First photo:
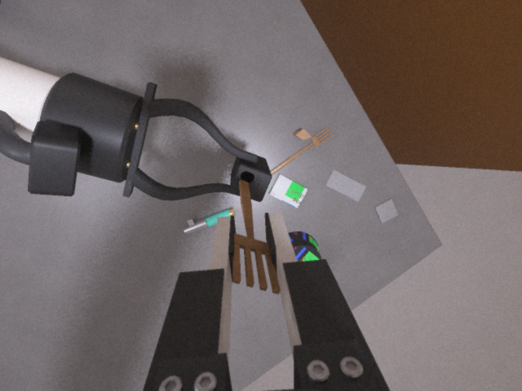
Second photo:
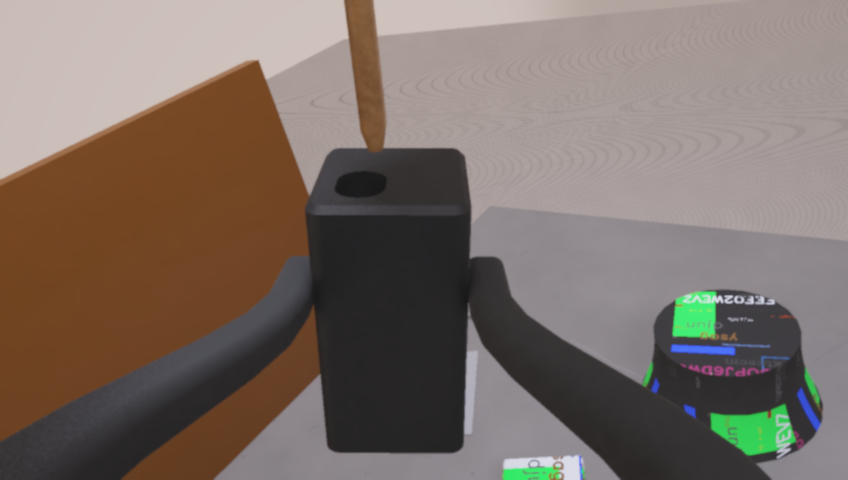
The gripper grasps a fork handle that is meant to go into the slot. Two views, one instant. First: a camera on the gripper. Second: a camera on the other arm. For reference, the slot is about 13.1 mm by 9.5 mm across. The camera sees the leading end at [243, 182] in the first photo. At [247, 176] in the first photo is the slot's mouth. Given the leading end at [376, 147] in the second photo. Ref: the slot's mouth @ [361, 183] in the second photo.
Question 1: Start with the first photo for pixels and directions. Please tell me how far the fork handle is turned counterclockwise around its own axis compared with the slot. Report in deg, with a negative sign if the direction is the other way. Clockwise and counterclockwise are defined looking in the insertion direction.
0
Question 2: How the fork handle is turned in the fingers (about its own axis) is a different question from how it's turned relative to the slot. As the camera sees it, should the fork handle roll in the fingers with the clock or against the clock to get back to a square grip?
against the clock
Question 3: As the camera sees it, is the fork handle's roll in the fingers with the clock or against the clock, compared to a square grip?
with the clock
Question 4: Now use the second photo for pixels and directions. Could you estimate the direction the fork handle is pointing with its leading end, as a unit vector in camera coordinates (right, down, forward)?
[0.08, 0.88, 0.46]
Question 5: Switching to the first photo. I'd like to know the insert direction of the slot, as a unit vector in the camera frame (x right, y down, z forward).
[-0.07, -0.39, 0.92]
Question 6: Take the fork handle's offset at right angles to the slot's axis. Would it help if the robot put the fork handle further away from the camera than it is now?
No
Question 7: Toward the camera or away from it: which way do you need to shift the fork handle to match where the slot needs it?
Toward
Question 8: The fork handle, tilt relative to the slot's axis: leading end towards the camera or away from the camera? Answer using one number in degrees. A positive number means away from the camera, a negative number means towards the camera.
4
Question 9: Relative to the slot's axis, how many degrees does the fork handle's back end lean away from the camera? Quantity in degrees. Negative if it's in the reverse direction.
-4
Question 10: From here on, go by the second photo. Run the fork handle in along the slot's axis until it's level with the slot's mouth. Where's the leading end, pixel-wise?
[377, 189]
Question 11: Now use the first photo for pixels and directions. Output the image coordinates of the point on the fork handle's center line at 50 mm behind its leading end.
[245, 201]
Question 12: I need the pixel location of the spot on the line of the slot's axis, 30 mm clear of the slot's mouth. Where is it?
[248, 188]
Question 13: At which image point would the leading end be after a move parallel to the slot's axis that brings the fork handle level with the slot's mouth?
[243, 179]
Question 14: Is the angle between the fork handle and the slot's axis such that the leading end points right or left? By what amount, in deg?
left, 1 deg
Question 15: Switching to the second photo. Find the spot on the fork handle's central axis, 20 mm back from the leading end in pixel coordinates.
[362, 32]
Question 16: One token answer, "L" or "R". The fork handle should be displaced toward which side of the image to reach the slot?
L
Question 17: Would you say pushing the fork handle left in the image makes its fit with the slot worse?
No
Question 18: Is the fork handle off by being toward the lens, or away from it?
Toward the lens, 3 mm.
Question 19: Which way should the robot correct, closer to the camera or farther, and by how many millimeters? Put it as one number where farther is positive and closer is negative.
+3 mm
